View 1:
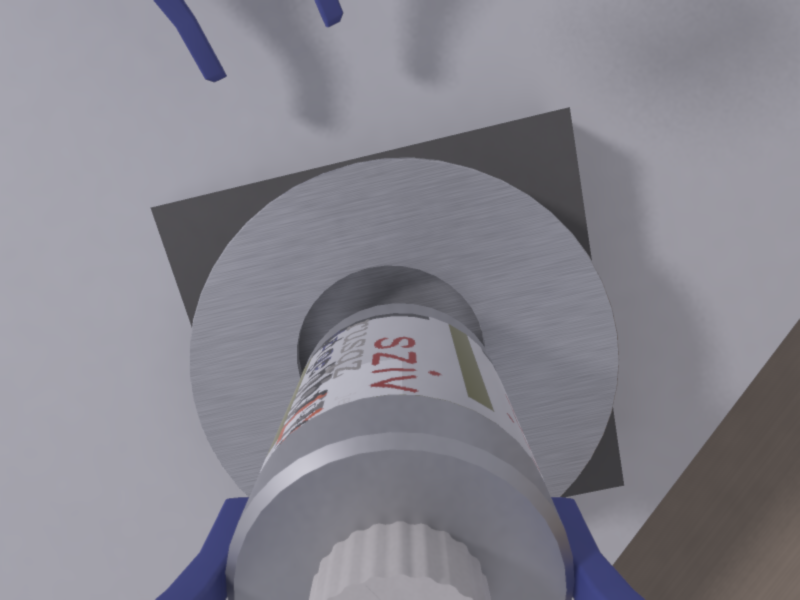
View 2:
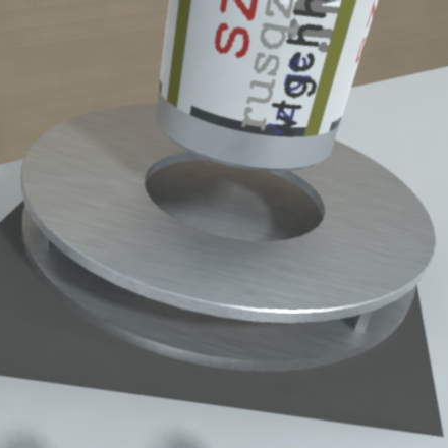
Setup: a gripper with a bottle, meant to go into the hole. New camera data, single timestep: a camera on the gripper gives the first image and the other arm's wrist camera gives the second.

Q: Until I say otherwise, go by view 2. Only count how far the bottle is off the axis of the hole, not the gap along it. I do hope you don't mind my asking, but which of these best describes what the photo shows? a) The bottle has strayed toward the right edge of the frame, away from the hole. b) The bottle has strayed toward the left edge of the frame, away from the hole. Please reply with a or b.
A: b

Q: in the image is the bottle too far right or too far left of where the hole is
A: too far left

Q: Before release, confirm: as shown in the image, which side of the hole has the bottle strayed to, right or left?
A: Left

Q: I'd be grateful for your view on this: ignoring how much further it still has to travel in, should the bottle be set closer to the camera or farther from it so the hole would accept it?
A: closer

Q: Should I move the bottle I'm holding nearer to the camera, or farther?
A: I should move it nearer.

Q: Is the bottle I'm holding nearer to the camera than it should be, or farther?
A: It's farther than it should be.
